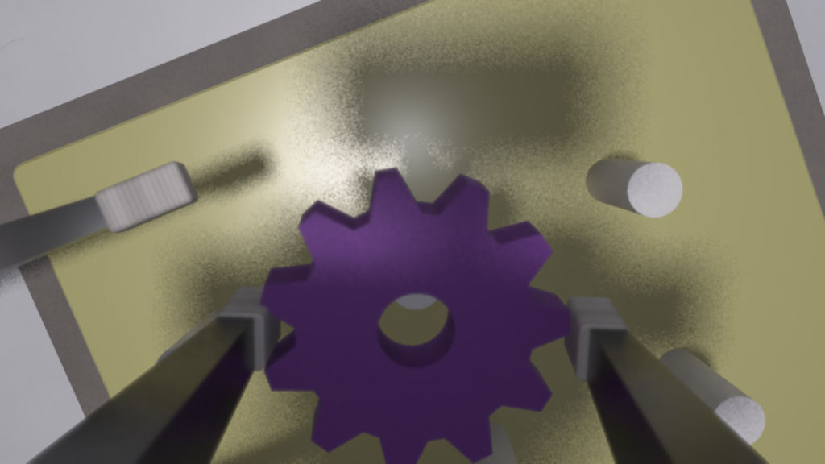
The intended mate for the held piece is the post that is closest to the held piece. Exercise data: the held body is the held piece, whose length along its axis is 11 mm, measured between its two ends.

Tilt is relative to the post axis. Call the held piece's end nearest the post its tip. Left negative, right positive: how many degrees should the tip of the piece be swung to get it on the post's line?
3°
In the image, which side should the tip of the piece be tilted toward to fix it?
Right
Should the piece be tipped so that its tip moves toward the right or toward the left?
Its tip should move toward the right.
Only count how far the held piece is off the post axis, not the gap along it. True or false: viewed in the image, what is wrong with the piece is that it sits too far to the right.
False
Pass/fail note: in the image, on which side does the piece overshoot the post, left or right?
Left
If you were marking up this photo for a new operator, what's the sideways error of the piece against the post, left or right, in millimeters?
Left, 1.0 mm
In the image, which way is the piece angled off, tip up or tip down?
Tip up
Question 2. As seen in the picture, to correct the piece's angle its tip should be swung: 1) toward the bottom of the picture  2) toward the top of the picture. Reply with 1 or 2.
1
